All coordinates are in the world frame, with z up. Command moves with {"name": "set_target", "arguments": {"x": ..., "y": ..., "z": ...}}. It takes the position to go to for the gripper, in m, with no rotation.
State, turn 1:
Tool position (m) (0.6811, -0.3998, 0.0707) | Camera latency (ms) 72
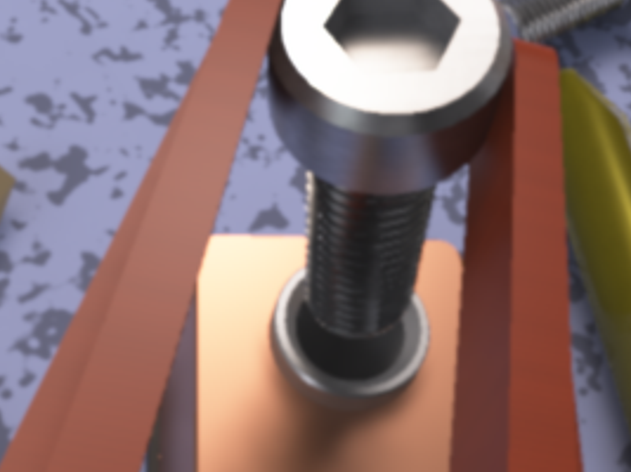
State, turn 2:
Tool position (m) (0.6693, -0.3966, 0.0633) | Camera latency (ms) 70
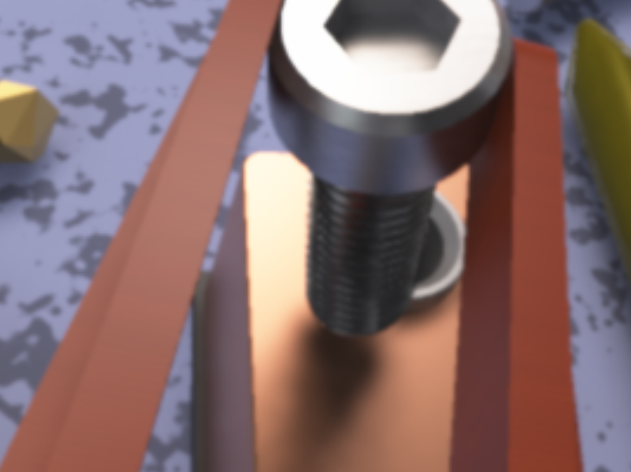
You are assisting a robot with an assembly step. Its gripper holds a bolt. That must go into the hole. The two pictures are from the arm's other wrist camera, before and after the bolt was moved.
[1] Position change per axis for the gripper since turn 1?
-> (-0.0118, 0.0032, -0.0074)
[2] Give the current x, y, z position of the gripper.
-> (0.6693, -0.3966, 0.0633)
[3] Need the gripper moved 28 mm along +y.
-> {"name": "set_target", "arguments": {"x": 0.6693, "y": -0.3686, "z": 0.0633}}
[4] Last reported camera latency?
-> 70 ms
